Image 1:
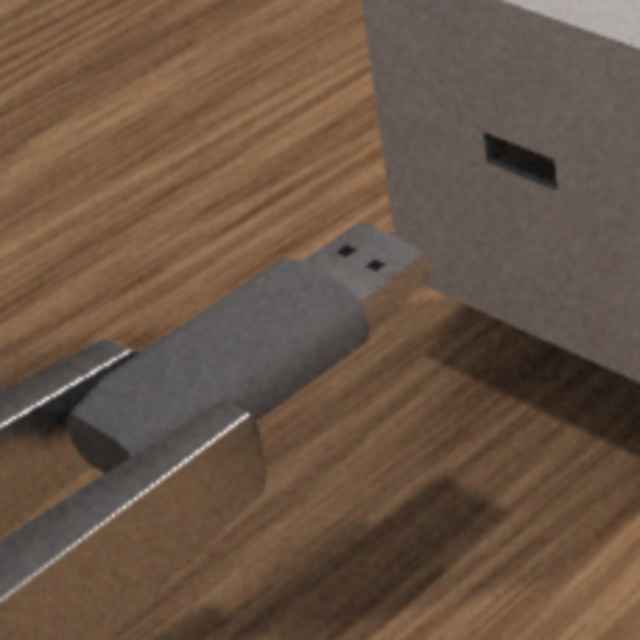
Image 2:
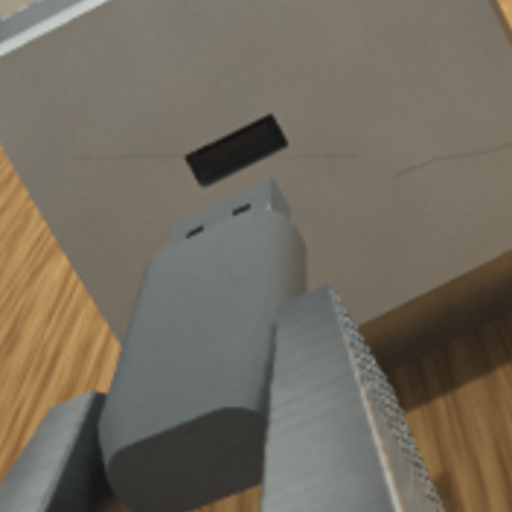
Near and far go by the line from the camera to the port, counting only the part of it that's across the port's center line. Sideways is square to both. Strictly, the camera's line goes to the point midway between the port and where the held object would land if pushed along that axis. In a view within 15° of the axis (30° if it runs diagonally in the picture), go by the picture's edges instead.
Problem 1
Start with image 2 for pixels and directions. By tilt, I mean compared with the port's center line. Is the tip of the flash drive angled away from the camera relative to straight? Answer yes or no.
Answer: no
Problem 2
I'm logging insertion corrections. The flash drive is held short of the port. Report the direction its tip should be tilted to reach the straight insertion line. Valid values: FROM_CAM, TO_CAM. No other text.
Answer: FROM_CAM
